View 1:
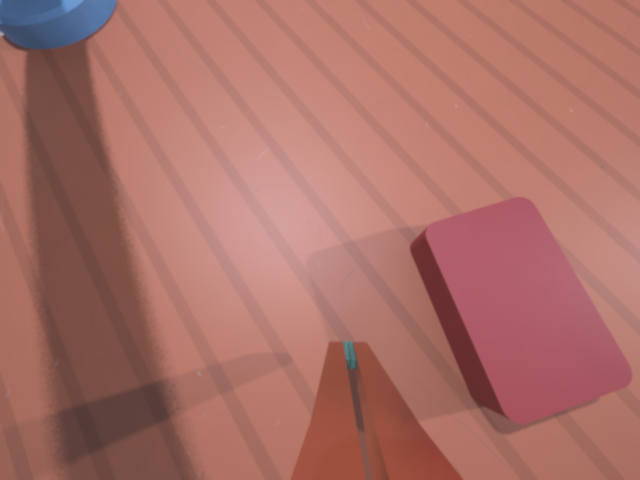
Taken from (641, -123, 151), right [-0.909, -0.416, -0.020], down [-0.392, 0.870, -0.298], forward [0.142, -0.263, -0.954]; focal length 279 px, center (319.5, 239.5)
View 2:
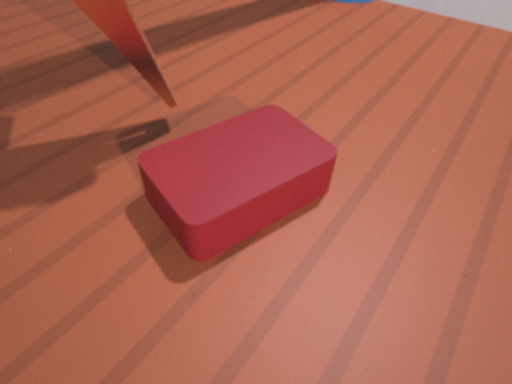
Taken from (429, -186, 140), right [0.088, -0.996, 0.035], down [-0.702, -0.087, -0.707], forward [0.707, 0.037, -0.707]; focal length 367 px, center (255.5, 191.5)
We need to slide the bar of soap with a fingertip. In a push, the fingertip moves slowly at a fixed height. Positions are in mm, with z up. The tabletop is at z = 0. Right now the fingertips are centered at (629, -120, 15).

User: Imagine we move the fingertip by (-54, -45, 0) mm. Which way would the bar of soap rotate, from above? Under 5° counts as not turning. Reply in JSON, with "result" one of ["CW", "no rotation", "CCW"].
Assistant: {"result": "no rotation"}

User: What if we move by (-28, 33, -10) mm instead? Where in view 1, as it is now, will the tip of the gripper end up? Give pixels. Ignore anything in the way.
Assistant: (375, 443)
